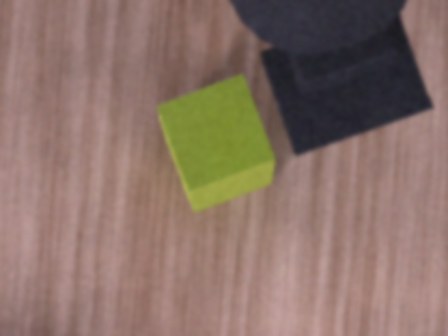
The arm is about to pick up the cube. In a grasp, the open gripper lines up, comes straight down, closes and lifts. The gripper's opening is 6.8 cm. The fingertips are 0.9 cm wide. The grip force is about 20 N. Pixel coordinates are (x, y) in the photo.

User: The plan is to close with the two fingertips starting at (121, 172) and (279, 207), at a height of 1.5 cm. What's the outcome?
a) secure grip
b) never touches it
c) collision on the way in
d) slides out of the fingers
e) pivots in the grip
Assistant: d
